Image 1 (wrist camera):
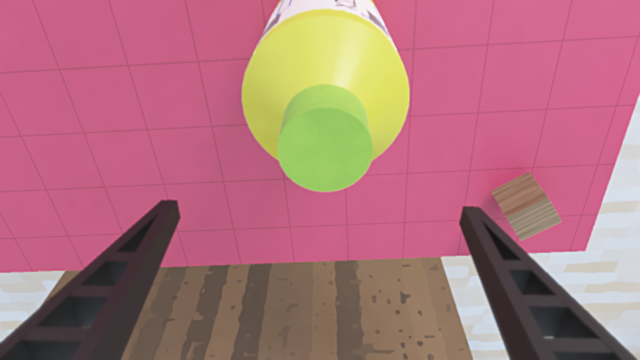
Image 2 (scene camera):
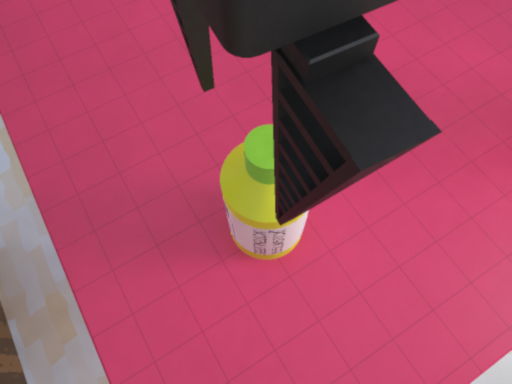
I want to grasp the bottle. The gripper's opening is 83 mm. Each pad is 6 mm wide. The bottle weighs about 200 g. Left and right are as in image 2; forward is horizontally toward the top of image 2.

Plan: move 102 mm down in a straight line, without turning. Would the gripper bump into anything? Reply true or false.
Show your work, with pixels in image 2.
Path of the gripper's tip: [242, 147] to [248, 217]
Height above the table: 133 mm to 31 mm
Nothing is in the way.
Answer: false
